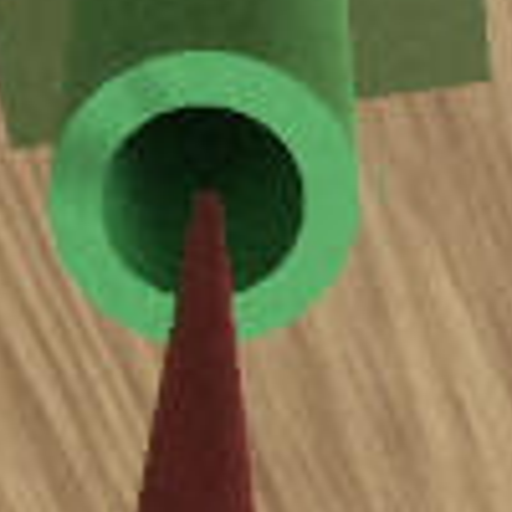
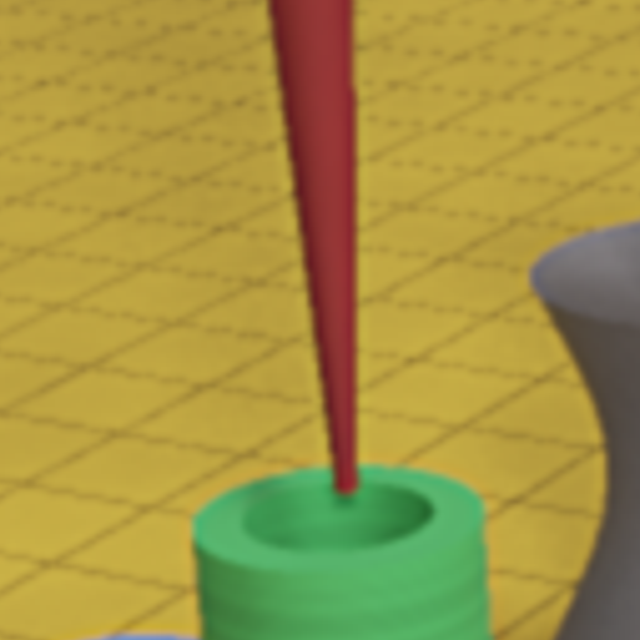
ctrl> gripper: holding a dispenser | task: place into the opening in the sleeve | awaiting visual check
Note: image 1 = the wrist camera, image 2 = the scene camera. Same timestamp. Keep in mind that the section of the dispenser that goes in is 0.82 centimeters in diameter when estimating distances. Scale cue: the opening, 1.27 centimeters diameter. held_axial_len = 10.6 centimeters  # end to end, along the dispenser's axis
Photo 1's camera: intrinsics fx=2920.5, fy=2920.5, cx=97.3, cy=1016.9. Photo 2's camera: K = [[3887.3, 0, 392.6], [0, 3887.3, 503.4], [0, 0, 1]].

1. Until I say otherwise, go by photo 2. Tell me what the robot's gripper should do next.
It's lined up and straight, so slide it straight in.
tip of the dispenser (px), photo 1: (207, 202)
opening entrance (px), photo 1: (202, 204)
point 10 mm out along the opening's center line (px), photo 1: (199, 277)
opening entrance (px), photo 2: (337, 516)
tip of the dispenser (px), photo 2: (346, 489)
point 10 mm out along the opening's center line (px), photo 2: (327, 371)
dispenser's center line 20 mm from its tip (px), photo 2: (325, 195)
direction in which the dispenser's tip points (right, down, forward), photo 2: [0.06, 0.93, 0.36]
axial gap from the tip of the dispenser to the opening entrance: 1.6 mm
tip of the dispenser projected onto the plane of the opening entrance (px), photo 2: (348, 512)
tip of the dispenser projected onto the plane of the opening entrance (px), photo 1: (207, 191)

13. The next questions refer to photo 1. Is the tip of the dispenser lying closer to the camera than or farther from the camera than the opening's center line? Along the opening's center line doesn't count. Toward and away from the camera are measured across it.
closer

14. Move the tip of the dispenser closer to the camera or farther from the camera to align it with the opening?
farther
